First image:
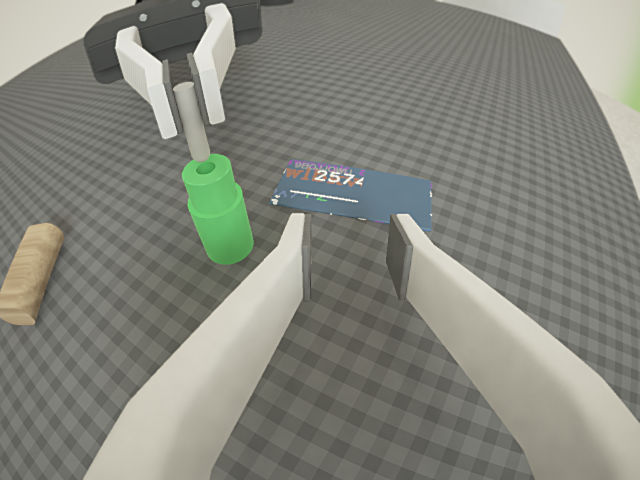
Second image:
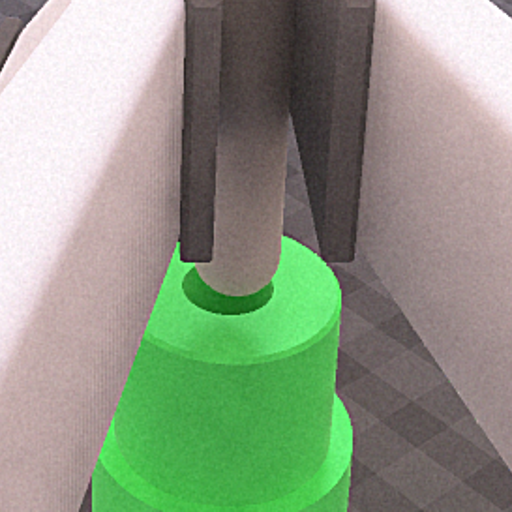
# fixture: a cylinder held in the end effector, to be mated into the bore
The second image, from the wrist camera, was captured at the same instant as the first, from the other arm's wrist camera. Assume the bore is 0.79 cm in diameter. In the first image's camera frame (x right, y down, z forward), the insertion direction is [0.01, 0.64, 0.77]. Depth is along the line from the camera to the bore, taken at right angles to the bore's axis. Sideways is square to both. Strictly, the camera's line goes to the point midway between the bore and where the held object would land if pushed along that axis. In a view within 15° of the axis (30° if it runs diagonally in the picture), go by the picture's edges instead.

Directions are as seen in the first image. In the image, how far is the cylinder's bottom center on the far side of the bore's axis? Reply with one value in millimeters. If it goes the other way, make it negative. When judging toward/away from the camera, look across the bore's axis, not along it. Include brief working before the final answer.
The first image: bottom at [202, 160], bore at [205, 168]
The second image: bottom at [234, 286], bore at [227, 286]
Let g be the gap along the axis, d the offset away from the first image's camera, and s the offset to the right in the first image
s ≈ -0.3 mm
In the first image it looks 3.3 mm out along the axis: 0.82 g + 0.57 d = 3.3
In the second image it looks 0.0 mm out along the axis: 0.8 g - 0.6 d - 0.07 s = 0.0
Solving: g = 2.1 mm, d = 2.8 mm
So: 2.8
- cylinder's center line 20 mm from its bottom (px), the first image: [190, 115]
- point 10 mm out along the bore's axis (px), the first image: [199, 146]
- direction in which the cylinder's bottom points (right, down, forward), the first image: [0.01, 0.64, 0.77]
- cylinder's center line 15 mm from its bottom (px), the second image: [241, 132]
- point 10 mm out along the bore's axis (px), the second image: [231, 188]
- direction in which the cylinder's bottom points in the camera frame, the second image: [0.00, 0.90, 0.43]
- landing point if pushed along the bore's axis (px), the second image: [233, 306]
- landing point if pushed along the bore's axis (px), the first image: [204, 164]
